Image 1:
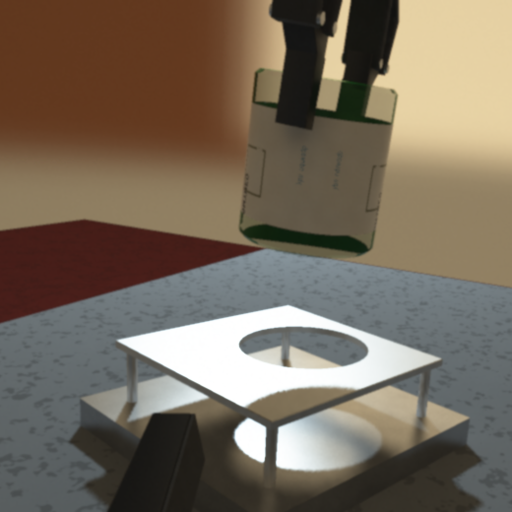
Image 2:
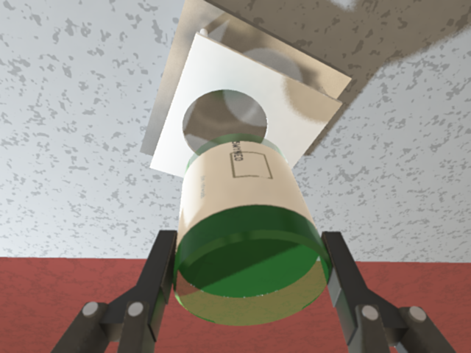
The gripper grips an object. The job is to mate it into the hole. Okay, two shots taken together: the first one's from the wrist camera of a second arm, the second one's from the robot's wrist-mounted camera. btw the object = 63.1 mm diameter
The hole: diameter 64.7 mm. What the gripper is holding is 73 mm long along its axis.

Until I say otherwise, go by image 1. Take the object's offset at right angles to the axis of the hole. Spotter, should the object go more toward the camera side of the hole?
No
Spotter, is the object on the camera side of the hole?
Yes
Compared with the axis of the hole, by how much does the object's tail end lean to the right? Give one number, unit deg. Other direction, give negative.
4
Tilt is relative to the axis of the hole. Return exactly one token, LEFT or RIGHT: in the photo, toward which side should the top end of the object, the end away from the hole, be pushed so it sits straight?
LEFT
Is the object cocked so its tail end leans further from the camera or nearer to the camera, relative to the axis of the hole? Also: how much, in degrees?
nearer, 4 deg
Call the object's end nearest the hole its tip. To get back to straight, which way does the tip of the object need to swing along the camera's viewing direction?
Toward the camera
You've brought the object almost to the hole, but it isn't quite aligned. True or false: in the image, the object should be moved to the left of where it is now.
False
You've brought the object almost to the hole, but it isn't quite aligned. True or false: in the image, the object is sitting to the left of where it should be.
True
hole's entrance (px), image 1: (303, 345)
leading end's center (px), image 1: (306, 239)
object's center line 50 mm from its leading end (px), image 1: (320, 132)
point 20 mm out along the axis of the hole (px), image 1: (306, 307)
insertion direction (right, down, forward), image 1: [-0.08, 0.97, 0.23]
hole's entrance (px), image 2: (225, 130)
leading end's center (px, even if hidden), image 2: (236, 178)
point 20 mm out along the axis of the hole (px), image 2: (225, 145)
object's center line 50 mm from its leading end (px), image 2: (246, 242)
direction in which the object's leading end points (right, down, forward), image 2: [-0.09, -0.59, 0.80]
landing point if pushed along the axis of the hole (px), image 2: (233, 130)
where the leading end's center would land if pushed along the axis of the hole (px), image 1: (299, 349)
